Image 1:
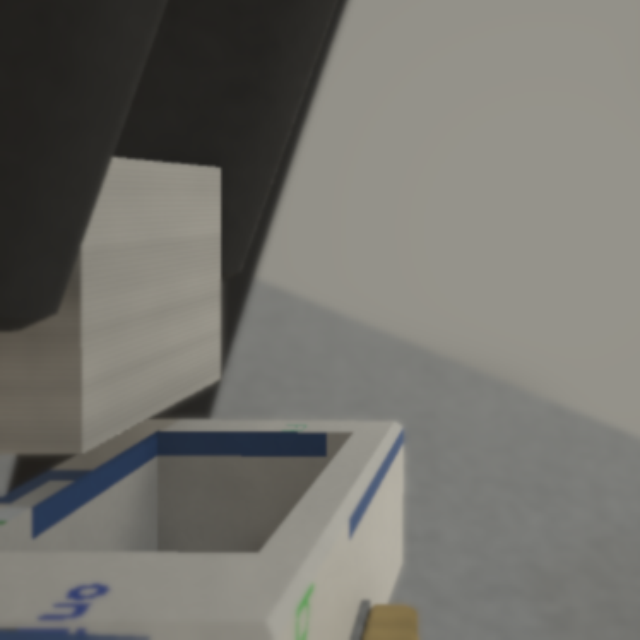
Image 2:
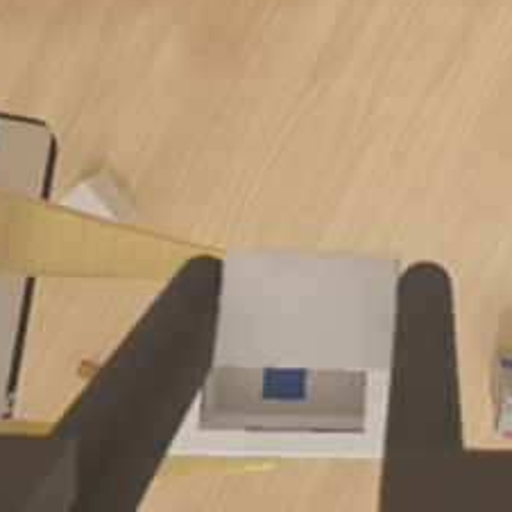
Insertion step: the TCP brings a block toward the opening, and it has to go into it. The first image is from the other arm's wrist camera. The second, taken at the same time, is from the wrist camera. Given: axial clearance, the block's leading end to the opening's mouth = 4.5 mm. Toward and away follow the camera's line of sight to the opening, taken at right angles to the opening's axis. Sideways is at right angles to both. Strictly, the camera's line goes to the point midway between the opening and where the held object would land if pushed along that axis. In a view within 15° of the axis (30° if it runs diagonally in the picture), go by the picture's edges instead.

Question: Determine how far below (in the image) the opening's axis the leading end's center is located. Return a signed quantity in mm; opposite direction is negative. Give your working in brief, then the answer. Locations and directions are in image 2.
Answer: Leading end at (324, 296), opening at (284, 373)
Gap along the axis ≈ 4.5 mm
Pushed straight in, it lands at (326, 294)
Its miss has a component of 79.5 px up in the image
Scale that way ≈ 5.09 px/mm
Offset = 79.5 / 5.09 = 15.6 mm
Final answer: -15.6

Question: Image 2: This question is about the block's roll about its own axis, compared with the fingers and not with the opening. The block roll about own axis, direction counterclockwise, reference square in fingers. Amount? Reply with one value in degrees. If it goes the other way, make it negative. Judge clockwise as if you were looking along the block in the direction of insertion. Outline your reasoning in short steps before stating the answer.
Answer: Across its leading end, its midline runs from (321, 345) to (327, 249)
Square in the fingers, that would run from (321, 345) to (327, 249)
So it's rolled about 0°
Final answer: 0

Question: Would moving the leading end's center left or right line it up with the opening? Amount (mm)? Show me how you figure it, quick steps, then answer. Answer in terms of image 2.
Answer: Leading end at (324, 296), opening at (284, 373)
Gap along the axis ≈ 4.5 mm
Pushed straight in, it lands at (326, 294)
Its miss has a component of 38.2 px right
Scale that way ≈ 4.61 px/mm
Offset = 38.2 / 4.61 = 8.3 mm
Final answer: 8.3 mm left

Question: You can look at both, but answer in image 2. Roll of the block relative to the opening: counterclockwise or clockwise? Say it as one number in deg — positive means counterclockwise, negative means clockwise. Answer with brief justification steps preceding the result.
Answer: Across its leading end, its midline runs from (321, 345) to (327, 249)
Matched to the opening, that would run from (321, 345) to (326, 249)
So it's rolled about 1° clockwise
Final answer: -1
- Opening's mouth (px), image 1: (197, 479)
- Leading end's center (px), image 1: (69, 409)
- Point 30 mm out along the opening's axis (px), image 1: (196, 152)
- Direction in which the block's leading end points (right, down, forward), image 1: [-0.01, 1.00, 0.03]
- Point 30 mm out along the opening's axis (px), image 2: (254, 408)
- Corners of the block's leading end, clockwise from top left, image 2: (253, 246), (401, 251), (397, 347), (244, 342)
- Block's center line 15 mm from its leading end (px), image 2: (314, 304)
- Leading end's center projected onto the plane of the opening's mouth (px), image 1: (69, 454)
